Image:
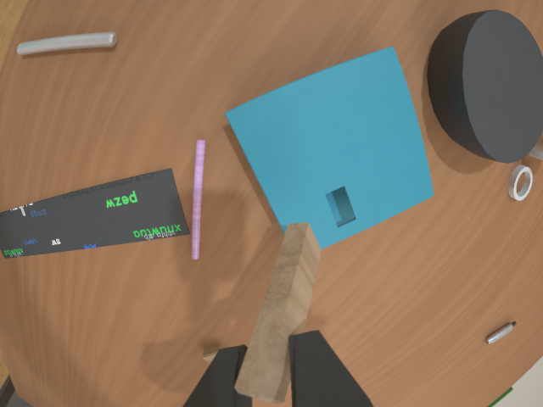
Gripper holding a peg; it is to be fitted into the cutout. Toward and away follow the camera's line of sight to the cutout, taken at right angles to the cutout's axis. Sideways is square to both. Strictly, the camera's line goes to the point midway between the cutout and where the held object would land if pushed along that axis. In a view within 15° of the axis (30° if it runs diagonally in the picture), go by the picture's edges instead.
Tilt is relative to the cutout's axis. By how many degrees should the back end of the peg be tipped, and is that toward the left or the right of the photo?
29°, toward the right.

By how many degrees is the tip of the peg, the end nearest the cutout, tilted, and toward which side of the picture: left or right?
29° to the right

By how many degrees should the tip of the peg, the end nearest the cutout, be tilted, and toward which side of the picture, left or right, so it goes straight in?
29° to the left

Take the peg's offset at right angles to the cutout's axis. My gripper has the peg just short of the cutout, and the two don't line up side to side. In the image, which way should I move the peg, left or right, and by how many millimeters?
Right, 19.7 mm

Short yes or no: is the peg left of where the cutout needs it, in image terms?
Yes

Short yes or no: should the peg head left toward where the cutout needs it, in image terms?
No

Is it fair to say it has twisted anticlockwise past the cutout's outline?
No

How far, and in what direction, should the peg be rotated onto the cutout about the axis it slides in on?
3 degrees counterclockwise

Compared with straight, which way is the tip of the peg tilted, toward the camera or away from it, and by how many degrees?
Toward the camera, 13°
